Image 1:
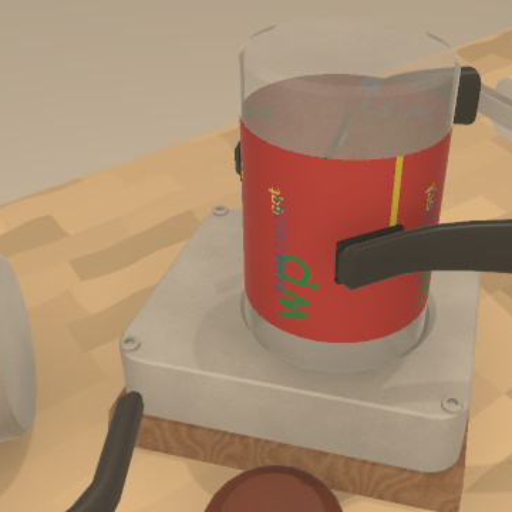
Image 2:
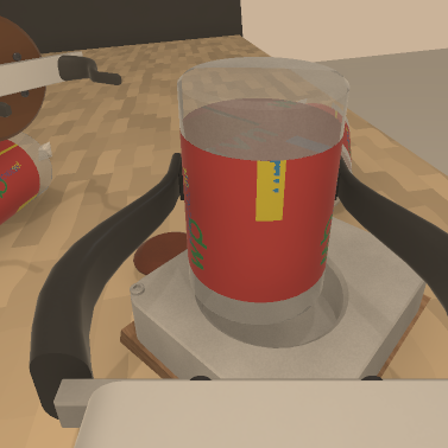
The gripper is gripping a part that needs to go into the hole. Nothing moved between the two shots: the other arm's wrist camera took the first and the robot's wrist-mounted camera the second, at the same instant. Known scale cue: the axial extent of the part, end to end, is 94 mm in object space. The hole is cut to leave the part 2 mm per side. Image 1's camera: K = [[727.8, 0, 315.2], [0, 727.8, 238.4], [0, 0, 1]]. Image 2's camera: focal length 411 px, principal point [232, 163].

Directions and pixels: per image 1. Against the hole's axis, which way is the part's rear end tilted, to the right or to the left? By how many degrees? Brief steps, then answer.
Leading end at [334, 315]
50 mm back along its center line: [341, 187]
If it were straight, that would be at [341, 187]
The difference has a component of 0.0 px to the right
At about 3.26 px/mm, that's 0.0 / 3.26 = 0.0 mm
Its rear end leans asin(0.0 / 50) = 0° that way
Answer: 0 degrees

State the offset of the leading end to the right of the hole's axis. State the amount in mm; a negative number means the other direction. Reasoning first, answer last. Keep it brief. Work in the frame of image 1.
Leading end at [334, 315], hole at [338, 301]
Gap along the axis ≈ 0.1 mm
Pushed straight in, it lands at [334, 315]
Its miss has a component of 2.6 px to the left
Scale that way ≈ 2.87 px/mm
Offset = 2.6 / 2.87 = 0.9 mm
Answer: -0.9

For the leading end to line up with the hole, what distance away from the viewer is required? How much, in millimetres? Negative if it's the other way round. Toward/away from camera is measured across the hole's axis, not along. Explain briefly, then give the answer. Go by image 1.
Image 1: leading end at [334, 315], hole at [338, 301]
Image 2: leading end at [255, 274], hole at [270, 282]
Let g be the gap along the axis, d the offset away from image 1's camera, and s the offset to the right in image 1
s ≈ -0.9 mm
In image 1 it looks -4.8 mm out along the axis: 0.79 g + 0.61 d = -4.8
In image 2 it looks -6.9 mm across the axis (right is positive): 0.9 d - 0.43 s = -6.9
Solving: g = 0.2 mm, d = -8.1 mm
Answer: 8.1
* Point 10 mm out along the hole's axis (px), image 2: [271, 265]
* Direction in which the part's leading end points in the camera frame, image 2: [0.00, 0.89, 0.46]
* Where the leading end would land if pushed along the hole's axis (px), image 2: [255, 274]
